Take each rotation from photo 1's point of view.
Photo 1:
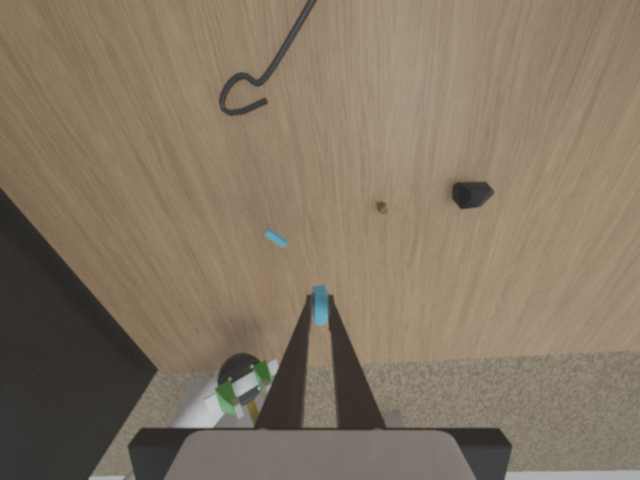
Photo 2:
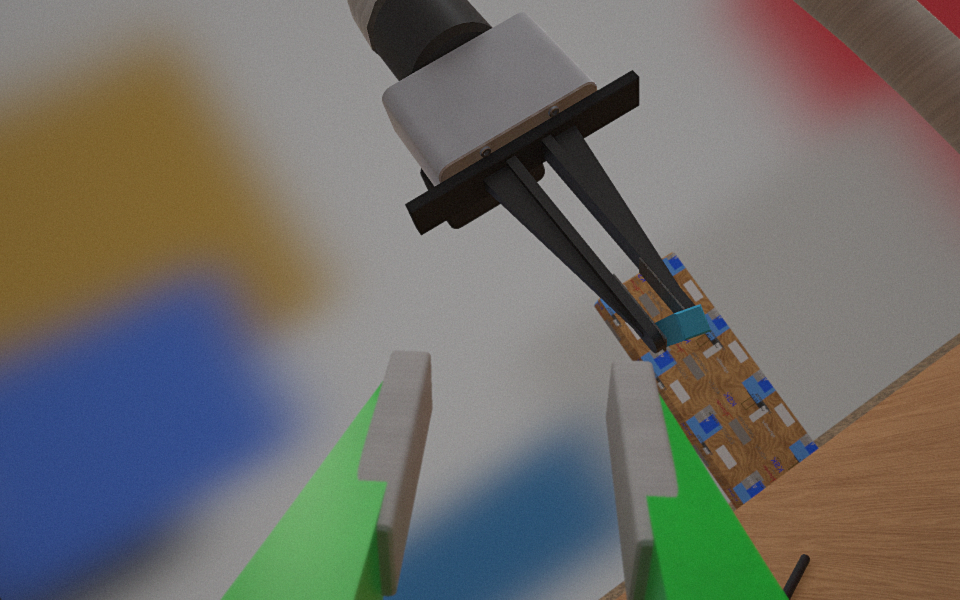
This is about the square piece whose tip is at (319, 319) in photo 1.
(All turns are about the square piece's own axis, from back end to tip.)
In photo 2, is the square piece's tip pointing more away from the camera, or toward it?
Toward
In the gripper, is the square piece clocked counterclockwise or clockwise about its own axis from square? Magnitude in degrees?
12.4 degrees counterclockwise
